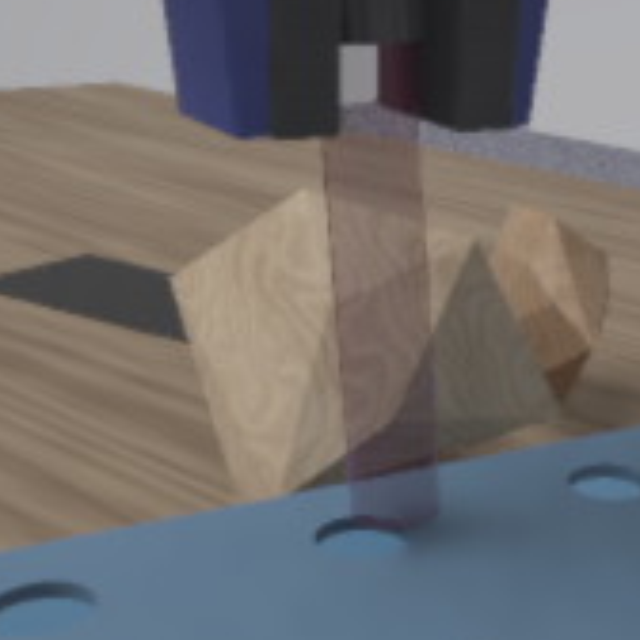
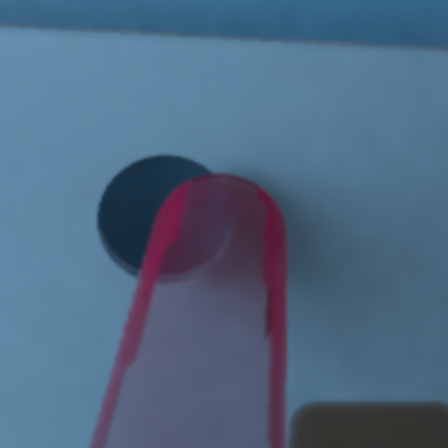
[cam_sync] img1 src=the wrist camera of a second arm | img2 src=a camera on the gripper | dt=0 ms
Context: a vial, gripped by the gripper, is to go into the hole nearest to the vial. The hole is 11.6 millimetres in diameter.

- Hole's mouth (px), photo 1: (361, 536)
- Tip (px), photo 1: (396, 513)
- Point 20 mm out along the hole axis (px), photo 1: (364, 386)
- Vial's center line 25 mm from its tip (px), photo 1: (384, 328)
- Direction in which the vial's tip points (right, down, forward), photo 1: [0.00, 0.95, 0.31]
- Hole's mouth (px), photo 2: (165, 220)
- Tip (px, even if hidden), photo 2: (220, 233)
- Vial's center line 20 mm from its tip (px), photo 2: (206, 329)
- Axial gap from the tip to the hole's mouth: 2.2 mm
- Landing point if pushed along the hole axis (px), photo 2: (219, 224)
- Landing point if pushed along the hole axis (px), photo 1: (396, 529)

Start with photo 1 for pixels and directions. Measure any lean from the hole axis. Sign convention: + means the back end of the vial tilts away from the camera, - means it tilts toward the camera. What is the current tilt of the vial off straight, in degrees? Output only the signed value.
-2

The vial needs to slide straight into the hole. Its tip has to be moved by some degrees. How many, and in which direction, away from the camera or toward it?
2 degrees, toward the camera.

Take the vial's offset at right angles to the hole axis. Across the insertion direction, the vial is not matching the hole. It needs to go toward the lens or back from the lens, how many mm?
Toward the lens, 1.7 mm.

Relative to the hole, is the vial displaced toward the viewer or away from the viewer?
Away from the viewer

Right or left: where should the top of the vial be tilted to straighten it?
right

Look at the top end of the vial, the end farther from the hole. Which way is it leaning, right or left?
Left

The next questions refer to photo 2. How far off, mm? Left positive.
-4.5 mm

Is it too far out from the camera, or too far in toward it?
Too far out from the camera, 0.7 mm.
